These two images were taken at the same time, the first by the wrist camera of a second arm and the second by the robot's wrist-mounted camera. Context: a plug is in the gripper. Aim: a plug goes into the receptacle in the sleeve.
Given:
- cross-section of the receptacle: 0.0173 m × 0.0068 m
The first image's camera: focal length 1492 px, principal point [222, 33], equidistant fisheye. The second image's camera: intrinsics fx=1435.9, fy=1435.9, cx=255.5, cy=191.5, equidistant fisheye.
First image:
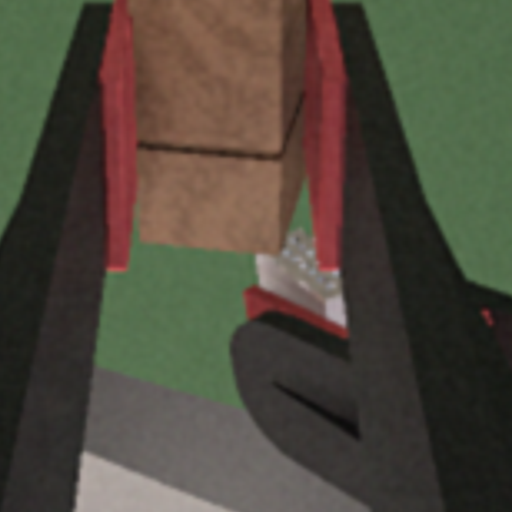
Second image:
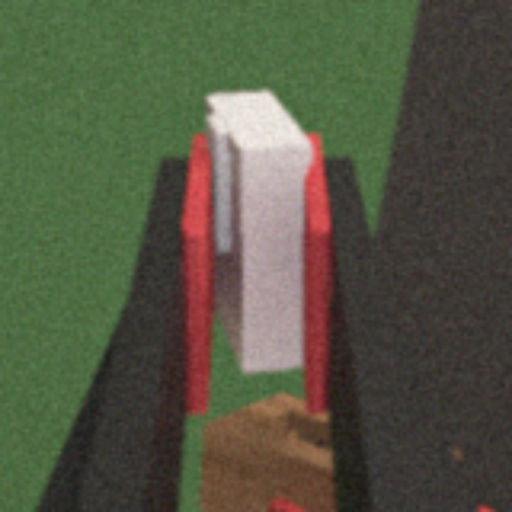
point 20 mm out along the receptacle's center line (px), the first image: [236, 336]
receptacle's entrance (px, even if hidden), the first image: [234, 187]
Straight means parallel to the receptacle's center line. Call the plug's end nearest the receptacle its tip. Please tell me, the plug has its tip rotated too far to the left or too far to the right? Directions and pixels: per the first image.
Too far to the left.
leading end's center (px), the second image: [256, 336]
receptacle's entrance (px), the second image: [331, 437]
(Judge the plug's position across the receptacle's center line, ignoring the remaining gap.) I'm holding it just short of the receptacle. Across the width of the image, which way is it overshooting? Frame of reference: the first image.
To the right.
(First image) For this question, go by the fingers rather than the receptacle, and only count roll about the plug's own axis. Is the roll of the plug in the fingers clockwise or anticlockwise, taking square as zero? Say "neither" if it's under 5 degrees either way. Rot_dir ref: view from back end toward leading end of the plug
anticlockwise
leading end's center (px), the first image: [312, 262]
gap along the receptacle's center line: 12 mm
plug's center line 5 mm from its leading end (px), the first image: [317, 299]
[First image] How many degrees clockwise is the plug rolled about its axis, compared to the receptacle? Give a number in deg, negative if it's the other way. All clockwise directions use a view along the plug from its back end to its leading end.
39
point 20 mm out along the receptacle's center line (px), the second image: [345, 267]
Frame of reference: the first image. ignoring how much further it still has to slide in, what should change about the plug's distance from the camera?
make it closer
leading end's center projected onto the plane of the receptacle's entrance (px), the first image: [313, 168]
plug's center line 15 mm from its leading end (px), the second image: [256, 207]
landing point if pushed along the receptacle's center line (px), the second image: [249, 441]
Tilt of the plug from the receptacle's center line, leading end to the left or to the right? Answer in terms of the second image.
right
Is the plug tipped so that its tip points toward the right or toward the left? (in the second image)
Its tip points toward the right.
